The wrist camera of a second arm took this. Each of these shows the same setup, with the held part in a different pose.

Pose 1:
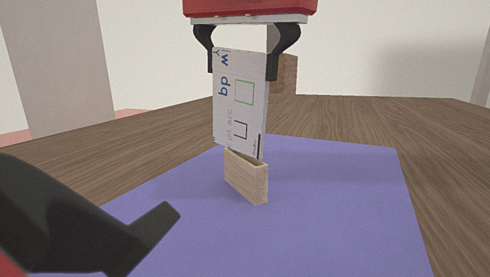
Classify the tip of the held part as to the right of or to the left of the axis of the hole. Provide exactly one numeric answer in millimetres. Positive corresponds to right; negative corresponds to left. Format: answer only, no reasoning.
-8
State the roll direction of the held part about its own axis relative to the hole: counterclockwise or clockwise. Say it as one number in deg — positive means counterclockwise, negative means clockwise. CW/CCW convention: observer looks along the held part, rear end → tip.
+24
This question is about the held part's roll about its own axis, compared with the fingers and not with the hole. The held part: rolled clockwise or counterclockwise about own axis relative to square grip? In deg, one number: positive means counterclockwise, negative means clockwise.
+2
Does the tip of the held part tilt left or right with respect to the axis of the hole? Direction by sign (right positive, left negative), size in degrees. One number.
-3

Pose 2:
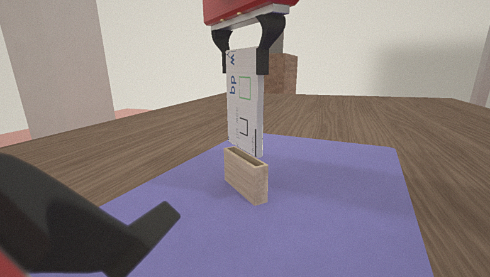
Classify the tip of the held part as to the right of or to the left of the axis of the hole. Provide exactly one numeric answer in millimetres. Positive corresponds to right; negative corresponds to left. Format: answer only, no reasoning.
0
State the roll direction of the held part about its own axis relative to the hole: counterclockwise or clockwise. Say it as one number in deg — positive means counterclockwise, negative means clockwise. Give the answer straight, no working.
0
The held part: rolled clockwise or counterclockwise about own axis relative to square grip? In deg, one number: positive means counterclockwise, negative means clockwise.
0
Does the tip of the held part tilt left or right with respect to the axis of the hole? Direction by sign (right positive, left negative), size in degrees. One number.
0

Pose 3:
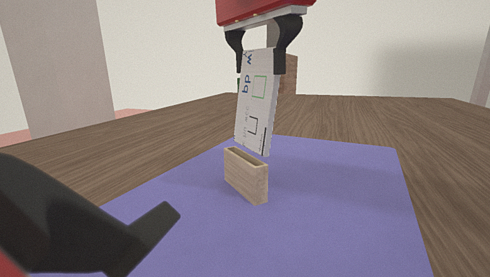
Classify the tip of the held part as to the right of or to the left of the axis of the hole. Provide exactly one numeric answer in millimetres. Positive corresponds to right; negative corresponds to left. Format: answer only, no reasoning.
+6
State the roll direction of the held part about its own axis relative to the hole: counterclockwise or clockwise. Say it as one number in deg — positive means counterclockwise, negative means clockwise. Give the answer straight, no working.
0
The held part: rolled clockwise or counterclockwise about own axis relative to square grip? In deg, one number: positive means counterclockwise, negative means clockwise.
0
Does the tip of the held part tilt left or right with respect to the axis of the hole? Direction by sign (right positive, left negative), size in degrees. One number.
-7

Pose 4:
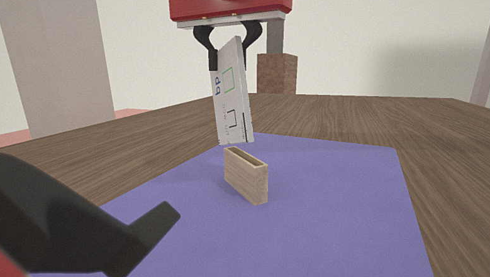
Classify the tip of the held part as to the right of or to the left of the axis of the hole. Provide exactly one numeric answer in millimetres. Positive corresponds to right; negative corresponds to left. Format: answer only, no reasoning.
-9
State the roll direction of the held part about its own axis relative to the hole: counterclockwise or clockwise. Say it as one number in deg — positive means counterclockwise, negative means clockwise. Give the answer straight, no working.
+3
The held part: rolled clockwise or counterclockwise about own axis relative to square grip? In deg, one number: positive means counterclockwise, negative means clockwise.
-29
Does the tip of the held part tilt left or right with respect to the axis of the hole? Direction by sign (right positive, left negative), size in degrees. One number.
+6

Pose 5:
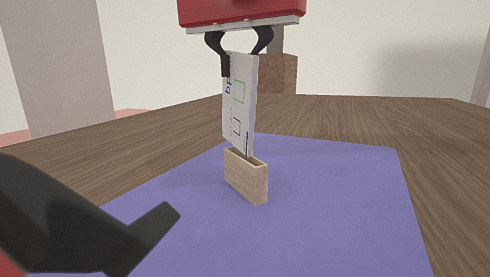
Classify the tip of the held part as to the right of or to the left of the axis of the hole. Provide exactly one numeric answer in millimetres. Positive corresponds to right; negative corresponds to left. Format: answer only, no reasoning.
-8
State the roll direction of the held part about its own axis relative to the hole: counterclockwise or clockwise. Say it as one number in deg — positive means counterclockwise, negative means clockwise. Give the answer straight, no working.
0
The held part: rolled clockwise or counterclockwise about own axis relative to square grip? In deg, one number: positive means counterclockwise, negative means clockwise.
-31
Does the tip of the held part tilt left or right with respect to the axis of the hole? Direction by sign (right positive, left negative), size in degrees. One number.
-3

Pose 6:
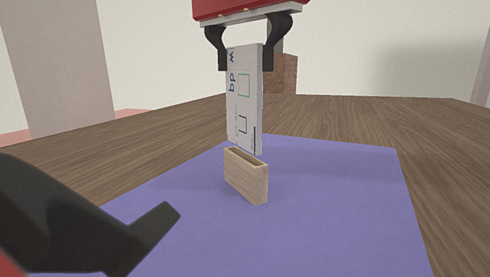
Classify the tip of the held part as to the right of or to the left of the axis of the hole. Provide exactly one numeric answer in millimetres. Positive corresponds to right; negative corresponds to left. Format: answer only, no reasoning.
-1
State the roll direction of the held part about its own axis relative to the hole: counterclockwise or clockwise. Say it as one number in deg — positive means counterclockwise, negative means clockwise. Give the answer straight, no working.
0
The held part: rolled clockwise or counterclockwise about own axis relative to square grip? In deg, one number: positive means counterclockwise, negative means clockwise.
-14
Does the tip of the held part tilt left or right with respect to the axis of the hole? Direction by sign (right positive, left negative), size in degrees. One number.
0

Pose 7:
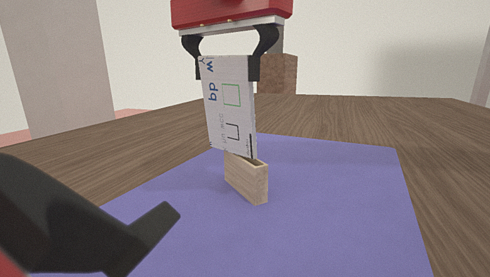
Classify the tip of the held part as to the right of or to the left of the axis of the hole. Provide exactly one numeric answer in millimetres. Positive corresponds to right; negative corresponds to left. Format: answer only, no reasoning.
-12
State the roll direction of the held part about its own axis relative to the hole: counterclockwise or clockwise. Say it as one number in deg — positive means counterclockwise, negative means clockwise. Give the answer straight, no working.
+22
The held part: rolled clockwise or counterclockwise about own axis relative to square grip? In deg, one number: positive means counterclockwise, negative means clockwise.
0
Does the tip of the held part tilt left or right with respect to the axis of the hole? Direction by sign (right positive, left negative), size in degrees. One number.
+4
